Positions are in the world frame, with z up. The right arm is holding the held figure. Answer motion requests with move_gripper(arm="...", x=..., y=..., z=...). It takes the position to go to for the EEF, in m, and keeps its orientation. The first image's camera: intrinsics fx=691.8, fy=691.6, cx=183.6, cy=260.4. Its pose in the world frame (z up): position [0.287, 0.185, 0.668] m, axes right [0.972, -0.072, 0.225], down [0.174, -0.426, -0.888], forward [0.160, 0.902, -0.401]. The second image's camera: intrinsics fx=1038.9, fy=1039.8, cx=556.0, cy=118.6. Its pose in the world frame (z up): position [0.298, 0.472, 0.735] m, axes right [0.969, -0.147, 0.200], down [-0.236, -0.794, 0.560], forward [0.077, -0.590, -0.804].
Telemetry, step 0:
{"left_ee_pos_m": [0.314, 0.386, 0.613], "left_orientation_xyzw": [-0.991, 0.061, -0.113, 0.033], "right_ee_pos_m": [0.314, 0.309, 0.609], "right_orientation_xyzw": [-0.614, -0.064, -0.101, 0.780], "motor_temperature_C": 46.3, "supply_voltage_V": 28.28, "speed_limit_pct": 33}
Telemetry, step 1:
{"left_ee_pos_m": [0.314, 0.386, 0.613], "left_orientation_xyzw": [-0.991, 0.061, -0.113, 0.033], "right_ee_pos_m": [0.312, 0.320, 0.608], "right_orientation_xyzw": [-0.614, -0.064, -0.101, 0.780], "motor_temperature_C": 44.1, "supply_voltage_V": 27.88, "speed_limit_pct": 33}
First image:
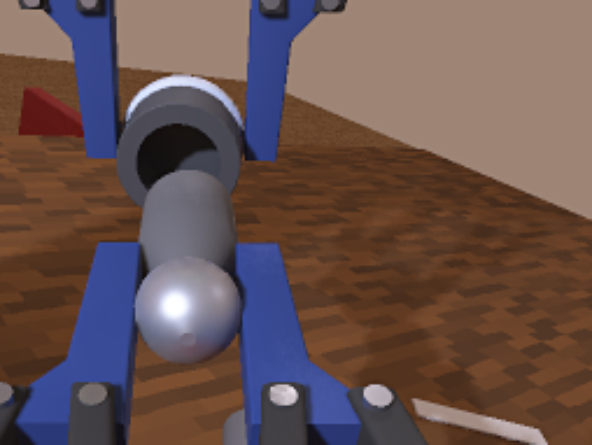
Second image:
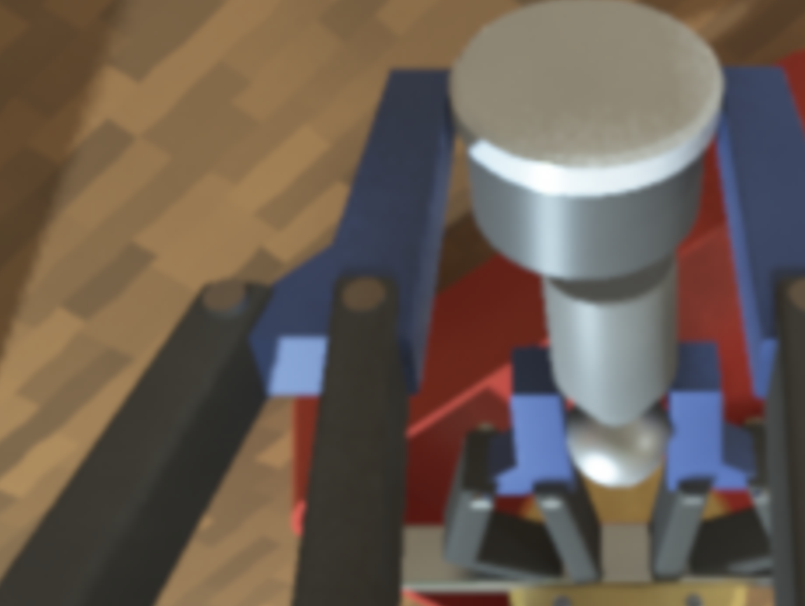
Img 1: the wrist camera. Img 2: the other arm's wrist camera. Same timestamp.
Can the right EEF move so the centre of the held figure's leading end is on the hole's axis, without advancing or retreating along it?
move_gripper(arm="right", x=0.307, y=0.320, z=0.612)
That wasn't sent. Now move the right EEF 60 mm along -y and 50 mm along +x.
move_gripper(arm="right", x=0.362, y=0.260, z=0.608)
